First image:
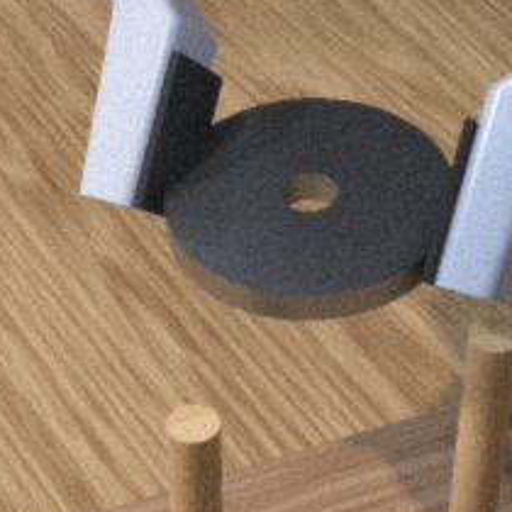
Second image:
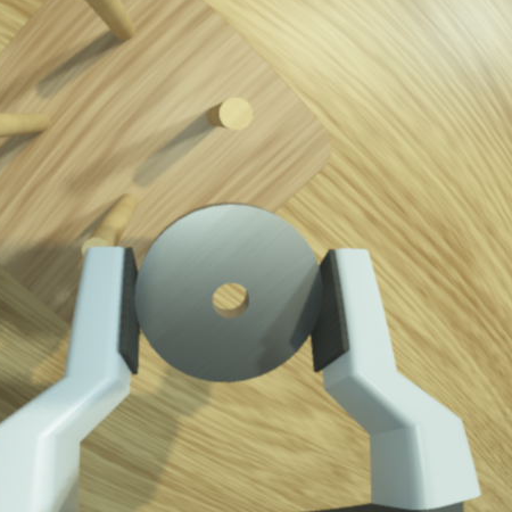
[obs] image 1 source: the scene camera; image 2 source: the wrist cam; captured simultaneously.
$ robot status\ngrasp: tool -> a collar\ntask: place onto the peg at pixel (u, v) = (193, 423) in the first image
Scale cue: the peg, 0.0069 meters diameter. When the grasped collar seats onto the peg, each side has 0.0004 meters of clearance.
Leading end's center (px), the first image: [310, 218]
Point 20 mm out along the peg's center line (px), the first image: [187, 304]
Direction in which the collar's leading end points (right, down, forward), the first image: [0.05, 0.64, 0.77]
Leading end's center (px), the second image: [228, 292]
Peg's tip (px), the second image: [236, 113]
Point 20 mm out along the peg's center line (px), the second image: [251, 112]
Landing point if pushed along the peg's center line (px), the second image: [226, 284]
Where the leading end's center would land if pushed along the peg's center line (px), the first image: [309, 246]

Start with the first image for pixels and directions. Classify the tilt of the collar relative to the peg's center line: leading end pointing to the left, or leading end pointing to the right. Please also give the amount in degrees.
2 degrees right

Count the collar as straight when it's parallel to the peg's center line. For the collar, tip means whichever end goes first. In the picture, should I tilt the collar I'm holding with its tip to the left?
Yes

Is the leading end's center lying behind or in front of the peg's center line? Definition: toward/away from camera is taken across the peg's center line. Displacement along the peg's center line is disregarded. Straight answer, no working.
Behind

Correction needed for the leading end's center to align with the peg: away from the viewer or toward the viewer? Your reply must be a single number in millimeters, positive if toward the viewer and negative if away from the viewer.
35

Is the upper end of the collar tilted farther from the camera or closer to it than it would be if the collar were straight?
closer

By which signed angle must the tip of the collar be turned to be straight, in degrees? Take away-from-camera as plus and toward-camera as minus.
-4°
